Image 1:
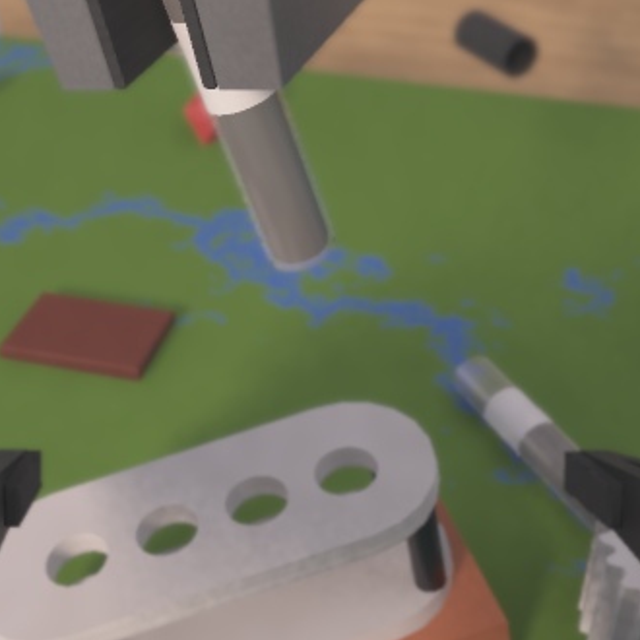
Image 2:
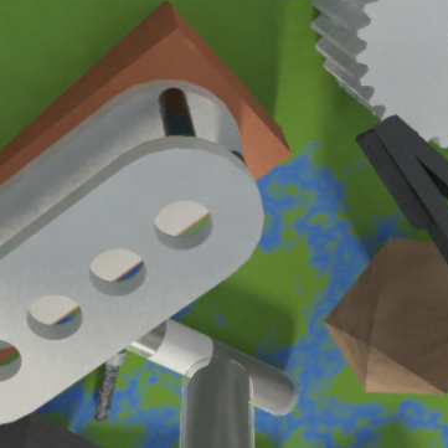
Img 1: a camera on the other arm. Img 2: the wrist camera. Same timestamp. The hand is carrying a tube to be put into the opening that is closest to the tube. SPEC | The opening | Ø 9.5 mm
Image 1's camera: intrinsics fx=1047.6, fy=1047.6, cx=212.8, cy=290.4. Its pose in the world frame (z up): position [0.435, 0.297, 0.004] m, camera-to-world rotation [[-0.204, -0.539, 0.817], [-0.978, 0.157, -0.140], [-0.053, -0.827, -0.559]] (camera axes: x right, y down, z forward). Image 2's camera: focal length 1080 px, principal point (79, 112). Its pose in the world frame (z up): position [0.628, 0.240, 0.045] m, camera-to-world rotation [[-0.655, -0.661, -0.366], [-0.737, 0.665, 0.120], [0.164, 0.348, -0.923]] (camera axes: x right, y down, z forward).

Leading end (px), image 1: (303, 252)
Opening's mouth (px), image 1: (345, 470)
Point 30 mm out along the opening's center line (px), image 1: (309, 312)
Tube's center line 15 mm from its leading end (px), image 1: (264, 151)
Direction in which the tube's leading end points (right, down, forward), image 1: [0.36, 0.79, 0.50]
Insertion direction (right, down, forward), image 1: [0.23, 0.78, 0.58]
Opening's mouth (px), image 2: (183, 225)
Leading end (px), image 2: (217, 380)
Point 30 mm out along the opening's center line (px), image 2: (208, 349)
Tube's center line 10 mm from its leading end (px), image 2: (216, 438)
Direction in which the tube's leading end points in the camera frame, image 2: [0.12, -0.47, 0.88]
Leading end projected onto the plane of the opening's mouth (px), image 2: (183, 216)
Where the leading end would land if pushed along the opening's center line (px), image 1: (350, 461)

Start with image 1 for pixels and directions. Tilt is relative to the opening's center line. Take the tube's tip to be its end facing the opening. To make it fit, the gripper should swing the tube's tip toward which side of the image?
Left

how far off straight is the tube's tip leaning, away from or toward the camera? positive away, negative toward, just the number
-4°

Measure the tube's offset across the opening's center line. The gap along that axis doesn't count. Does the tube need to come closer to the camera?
Yes.

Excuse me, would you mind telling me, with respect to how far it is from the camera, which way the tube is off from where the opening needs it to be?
Too far from the camera

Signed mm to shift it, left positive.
1 mm

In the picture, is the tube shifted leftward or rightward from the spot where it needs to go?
It's shifted rightward.

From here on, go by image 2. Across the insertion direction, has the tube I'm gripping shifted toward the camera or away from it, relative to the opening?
It has shifted toward the camera.
